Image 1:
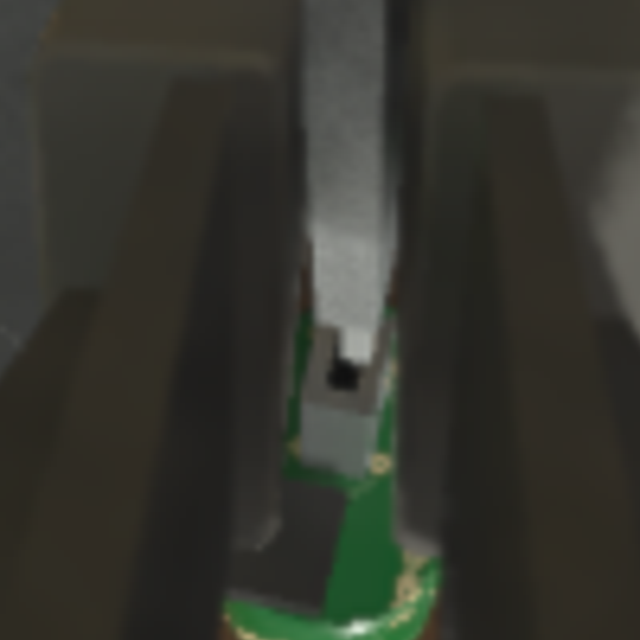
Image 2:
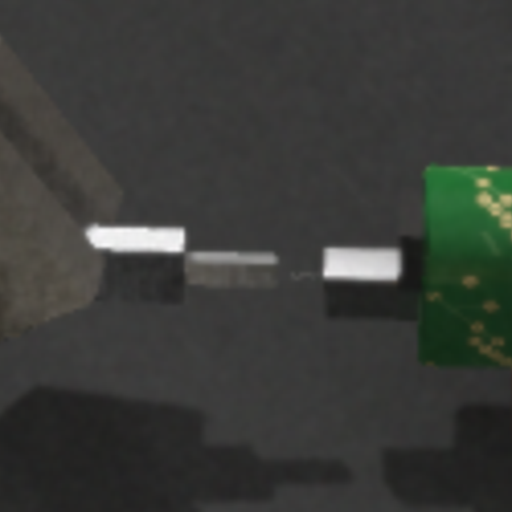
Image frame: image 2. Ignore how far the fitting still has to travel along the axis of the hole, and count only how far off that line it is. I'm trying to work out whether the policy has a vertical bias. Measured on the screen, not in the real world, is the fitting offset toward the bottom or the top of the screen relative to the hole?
Top
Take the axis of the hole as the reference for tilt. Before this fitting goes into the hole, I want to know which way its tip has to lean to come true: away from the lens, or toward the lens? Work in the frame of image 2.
Toward the lens
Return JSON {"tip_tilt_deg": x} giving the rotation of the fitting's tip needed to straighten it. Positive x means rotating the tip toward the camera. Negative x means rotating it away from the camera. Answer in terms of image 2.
{"tip_tilt_deg": 3}
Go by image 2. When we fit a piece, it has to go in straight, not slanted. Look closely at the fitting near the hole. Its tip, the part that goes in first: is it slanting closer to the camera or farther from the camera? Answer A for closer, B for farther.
B
